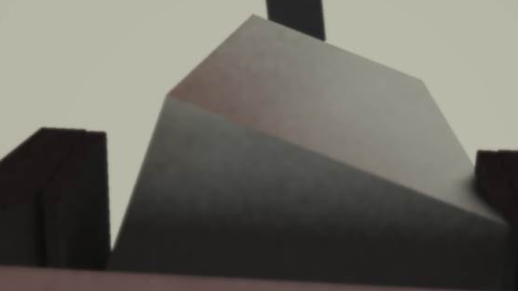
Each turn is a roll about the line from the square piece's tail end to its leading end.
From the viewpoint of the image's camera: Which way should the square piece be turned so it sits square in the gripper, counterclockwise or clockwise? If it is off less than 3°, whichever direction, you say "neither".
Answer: counterclockwise
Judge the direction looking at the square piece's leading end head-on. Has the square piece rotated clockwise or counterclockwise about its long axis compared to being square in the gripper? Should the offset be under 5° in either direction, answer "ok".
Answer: counterclockwise
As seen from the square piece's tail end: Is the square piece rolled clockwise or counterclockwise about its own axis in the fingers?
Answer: clockwise
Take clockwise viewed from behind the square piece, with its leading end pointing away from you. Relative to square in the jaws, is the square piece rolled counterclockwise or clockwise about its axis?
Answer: clockwise
